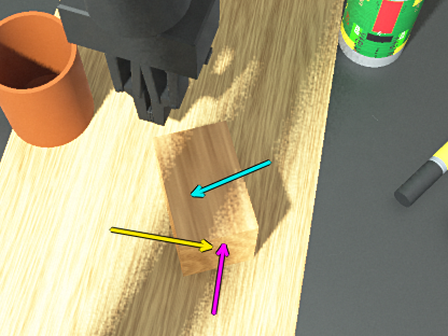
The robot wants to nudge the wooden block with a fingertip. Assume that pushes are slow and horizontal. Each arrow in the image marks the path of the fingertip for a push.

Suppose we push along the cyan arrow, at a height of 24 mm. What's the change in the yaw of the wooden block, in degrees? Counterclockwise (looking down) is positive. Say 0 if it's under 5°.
52
